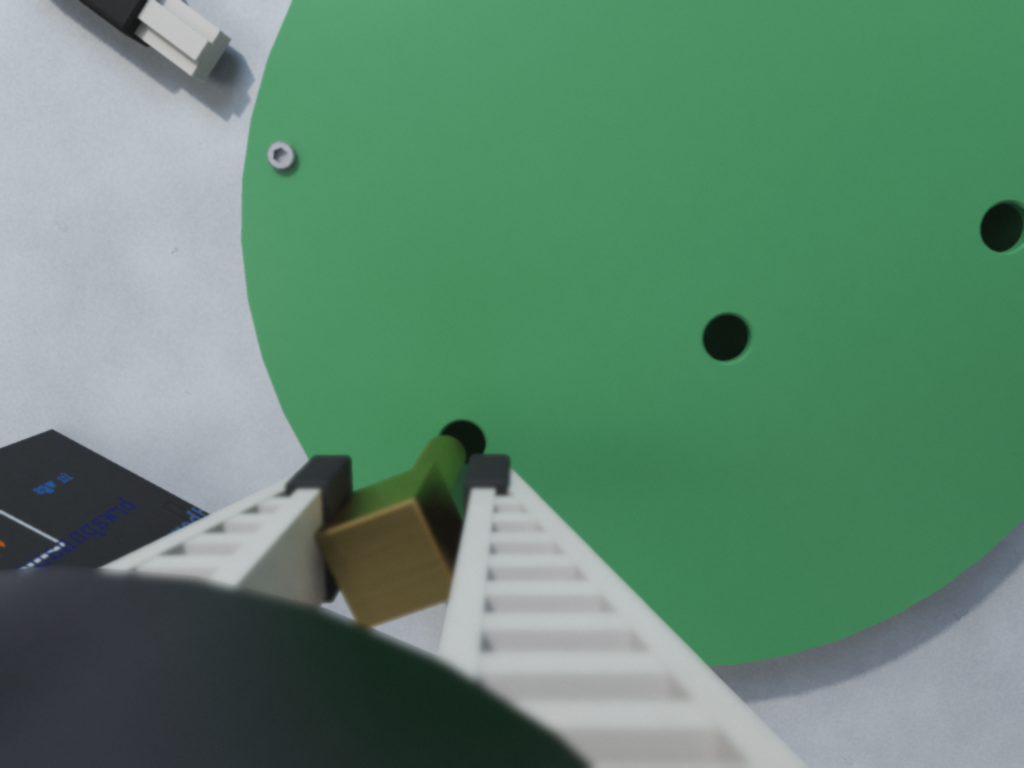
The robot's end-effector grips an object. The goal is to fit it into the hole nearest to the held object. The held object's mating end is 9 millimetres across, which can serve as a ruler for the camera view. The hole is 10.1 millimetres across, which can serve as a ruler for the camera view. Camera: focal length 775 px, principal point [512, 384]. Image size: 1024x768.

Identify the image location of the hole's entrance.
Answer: [462, 444]

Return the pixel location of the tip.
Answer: [444, 455]

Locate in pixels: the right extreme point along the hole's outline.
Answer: [485, 444]

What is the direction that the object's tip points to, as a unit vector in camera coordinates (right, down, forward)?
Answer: [0.08, -0.23, 0.97]

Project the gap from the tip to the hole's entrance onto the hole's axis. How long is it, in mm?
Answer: Unclear from nearly end-on: probably 0 to 16 mm. A side view would help.

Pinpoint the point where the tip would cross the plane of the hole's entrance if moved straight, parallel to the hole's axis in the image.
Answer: [447, 449]

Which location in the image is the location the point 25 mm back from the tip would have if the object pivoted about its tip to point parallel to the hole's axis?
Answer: [431, 491]

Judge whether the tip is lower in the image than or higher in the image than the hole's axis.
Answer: lower

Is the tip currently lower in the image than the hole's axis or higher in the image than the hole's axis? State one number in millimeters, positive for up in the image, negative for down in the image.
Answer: -1.1

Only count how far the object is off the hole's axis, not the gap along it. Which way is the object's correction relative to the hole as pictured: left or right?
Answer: Right

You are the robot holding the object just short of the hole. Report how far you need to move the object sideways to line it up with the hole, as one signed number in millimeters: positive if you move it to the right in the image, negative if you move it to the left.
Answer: +3.3 mm

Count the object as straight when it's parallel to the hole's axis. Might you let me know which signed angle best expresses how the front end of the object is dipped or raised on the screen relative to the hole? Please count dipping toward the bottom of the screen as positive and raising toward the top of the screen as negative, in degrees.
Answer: -4°

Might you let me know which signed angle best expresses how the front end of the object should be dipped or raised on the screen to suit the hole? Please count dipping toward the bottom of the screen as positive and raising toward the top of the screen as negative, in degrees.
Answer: +4°
